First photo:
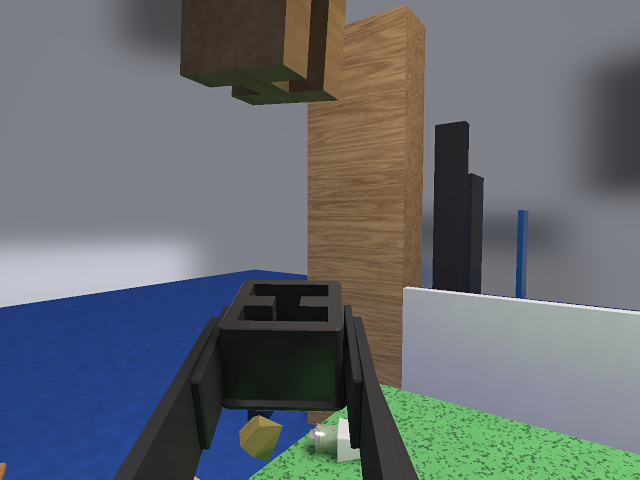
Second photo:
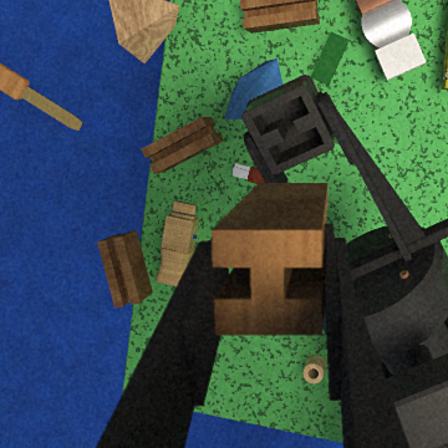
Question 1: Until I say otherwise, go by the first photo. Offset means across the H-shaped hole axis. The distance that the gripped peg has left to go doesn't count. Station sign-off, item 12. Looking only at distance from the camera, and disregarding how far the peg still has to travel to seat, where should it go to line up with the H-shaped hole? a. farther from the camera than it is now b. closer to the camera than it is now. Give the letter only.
a

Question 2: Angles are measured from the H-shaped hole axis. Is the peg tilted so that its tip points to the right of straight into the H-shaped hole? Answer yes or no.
no

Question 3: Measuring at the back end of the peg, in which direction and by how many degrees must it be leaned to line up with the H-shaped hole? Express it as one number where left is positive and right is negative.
+5.1°

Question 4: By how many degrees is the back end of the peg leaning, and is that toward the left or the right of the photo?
5.1°, toward the right.

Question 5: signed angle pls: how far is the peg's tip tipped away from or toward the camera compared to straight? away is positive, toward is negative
-9.7°

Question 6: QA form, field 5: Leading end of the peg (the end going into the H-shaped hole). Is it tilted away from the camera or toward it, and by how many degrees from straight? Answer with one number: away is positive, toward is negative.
-9.7°

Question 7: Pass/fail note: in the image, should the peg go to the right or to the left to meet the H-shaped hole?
To the right

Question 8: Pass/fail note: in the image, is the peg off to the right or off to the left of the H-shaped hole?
Off to the left

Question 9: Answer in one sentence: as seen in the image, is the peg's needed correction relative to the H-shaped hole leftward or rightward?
Its needed correction is rightward.
